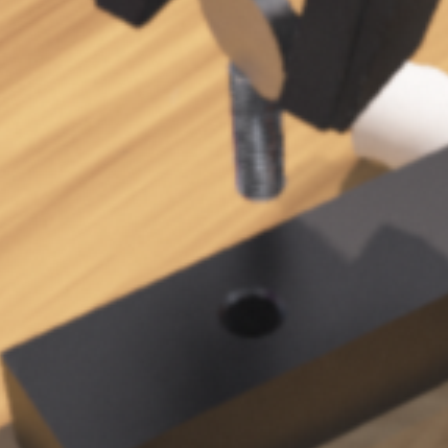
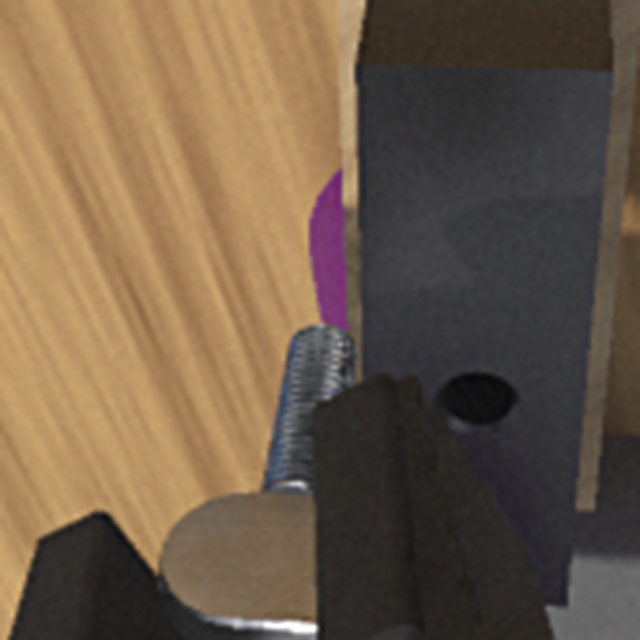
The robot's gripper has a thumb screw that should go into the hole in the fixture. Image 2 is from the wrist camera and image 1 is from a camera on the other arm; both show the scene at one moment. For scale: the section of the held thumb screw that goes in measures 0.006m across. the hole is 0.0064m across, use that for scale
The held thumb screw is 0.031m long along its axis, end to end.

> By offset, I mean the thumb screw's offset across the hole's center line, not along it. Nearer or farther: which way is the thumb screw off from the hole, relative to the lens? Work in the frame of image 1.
Farther
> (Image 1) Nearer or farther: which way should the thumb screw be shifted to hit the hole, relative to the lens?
Nearer
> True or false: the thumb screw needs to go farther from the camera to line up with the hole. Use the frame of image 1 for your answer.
False
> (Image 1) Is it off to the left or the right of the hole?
right
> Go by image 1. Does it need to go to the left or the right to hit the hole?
left
